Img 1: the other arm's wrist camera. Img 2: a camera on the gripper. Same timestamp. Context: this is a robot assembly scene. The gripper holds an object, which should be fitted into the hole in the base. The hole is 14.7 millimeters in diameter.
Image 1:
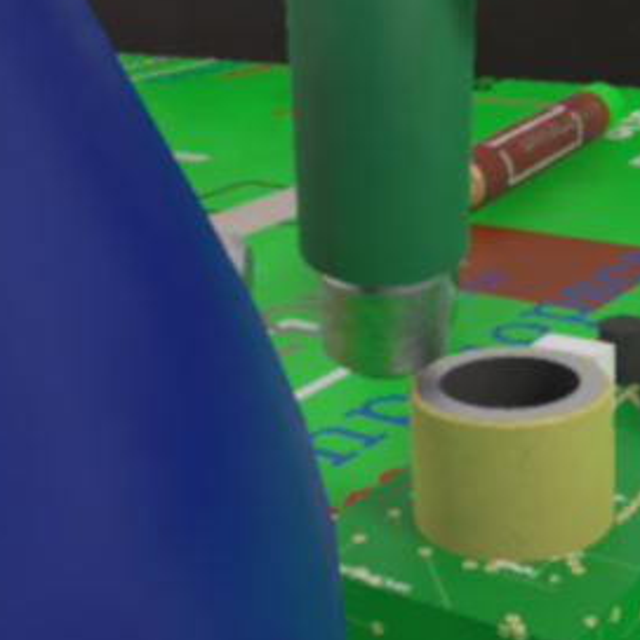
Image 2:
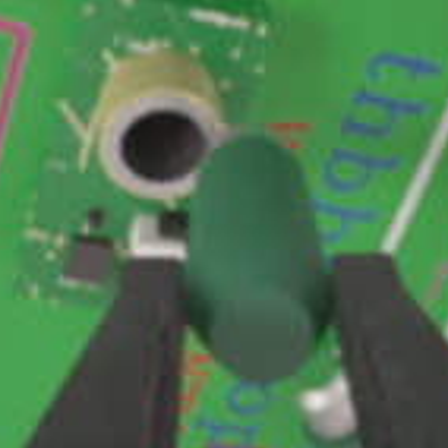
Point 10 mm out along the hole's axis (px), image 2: (166, 181)
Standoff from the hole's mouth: 1 mm
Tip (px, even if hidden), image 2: (248, 157)
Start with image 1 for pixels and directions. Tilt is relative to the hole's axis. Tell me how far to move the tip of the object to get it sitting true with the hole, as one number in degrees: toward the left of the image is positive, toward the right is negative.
-3°
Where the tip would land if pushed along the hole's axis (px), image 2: (247, 153)
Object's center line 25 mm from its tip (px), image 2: (253, 222)
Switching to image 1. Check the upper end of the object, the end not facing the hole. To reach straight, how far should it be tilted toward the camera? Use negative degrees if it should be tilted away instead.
-14°
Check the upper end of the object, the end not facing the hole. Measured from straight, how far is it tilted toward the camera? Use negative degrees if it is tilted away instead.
14°
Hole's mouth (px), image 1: (509, 381)
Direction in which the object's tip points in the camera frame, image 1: [0.01, 0.86, 0.51]
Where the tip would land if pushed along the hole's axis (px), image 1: (385, 364)
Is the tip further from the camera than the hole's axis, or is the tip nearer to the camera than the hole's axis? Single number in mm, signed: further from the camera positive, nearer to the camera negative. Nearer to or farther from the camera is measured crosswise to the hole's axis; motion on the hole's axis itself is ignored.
6
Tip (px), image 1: (384, 353)
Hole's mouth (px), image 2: (162, 146)
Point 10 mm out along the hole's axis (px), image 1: (506, 290)
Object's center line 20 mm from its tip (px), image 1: (382, 191)
